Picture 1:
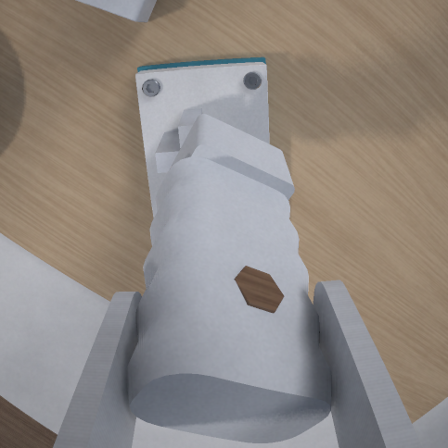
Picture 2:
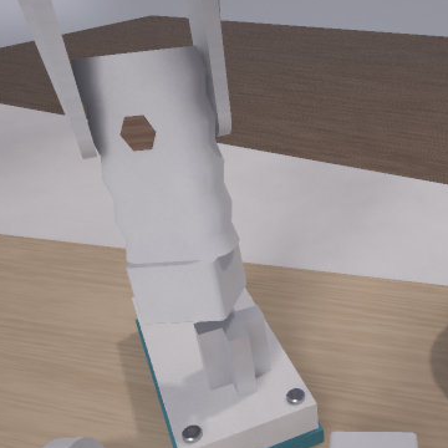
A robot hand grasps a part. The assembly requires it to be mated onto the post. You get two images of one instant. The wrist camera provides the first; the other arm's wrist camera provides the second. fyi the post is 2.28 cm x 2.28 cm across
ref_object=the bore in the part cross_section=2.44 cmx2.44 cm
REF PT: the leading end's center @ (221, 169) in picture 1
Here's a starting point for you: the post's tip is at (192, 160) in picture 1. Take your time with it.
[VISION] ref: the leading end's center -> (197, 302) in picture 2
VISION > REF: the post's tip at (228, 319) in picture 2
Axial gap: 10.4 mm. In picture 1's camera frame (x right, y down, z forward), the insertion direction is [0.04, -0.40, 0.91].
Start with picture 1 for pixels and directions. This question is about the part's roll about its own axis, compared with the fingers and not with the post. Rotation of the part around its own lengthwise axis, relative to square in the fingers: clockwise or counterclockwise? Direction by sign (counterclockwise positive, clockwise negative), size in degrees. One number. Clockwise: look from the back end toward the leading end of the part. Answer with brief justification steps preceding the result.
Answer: Across its leading end, its midline runs from (179, 150) to (261, 187)
Square in the fingers, that would run from (175, 172) to (268, 166)
So it's rolled about 31° clockwise
=> -31

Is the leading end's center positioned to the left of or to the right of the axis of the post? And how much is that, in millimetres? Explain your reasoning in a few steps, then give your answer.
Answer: Leading end at (221, 169), post at (192, 160)
Gap along the axis ≈ 10.4 mm
Pushed straight on, it lands at (220, 158)
Its miss has a component of 28.6 px right
Scale that way ≈ 3.2 px/mm
Offset = 28.6 / 3.2 = 8.9 mm
=> right, 8.9 mm

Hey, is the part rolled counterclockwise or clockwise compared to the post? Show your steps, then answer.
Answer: Across its leading end, its midline runs from (179, 150) to (261, 187)
Matched to the post, that would run from (175, 172) to (268, 166)
So it's rolled about 31° clockwise
=> clockwise

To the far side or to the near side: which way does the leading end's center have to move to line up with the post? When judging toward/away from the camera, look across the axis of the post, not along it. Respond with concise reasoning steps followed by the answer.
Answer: Picture 1: leading end at (221, 169), post at (192, 160)
Picture 2: leading end at (197, 302), post at (228, 319)
Let g be the gap along the axis, d the offset away from picture 1's camera, and s the offset to the right in picture 1
s ≈ 8.9 mm
In picture 1 it looks 1.2 mm out along the axis: 0.32 g + 0.94 d - 0.1 s = 1.2
In picture 2 it looks 7.2 mm out along the axis: 0.8 g + 0.6 d - 0.04 s = 7.2
Solving: g = 10.4 mm, d = -1.3 mm
=> far side

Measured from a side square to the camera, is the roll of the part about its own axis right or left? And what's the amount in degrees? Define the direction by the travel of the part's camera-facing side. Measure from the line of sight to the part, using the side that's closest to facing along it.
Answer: right, 31°

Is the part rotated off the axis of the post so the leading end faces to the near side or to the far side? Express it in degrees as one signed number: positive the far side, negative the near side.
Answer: -11
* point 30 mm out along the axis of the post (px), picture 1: (186, 199)
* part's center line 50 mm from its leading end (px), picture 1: (228, 302)
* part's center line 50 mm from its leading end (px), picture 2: (158, 144)
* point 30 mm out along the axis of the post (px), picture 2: (214, 242)
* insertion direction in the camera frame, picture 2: [0.02, 0.81, 0.59]
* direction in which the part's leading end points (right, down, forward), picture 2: [0.10, 0.89, 0.45]
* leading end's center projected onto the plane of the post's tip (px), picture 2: (202, 327)

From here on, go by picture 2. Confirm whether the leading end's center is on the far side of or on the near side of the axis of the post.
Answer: near side

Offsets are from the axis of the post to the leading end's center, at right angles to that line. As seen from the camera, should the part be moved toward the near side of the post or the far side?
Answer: far
